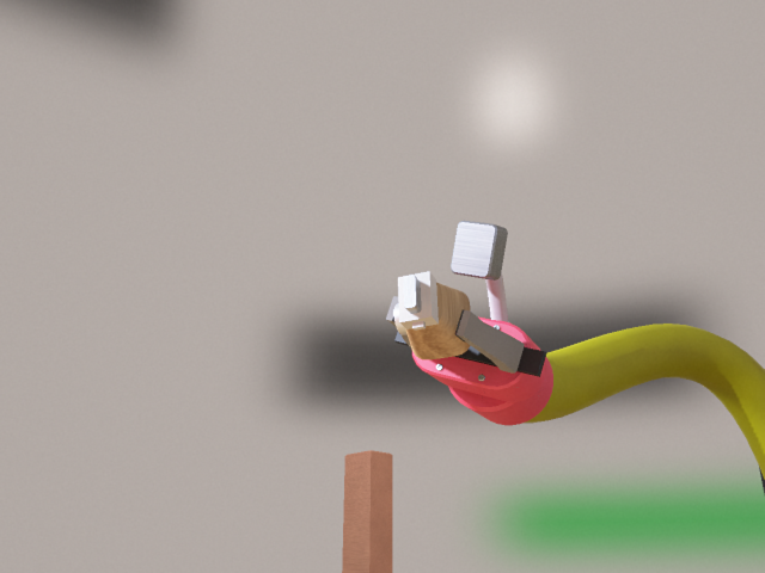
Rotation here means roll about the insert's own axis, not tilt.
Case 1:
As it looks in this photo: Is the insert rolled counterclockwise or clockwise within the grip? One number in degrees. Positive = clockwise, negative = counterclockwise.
-23

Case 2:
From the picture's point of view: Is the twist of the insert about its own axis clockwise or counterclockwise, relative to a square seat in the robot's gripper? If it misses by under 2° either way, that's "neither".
Counterclockwise

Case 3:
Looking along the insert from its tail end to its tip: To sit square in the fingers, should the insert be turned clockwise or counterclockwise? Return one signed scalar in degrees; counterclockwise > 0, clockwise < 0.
23

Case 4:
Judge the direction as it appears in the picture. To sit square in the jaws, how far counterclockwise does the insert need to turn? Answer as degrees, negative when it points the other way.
-23
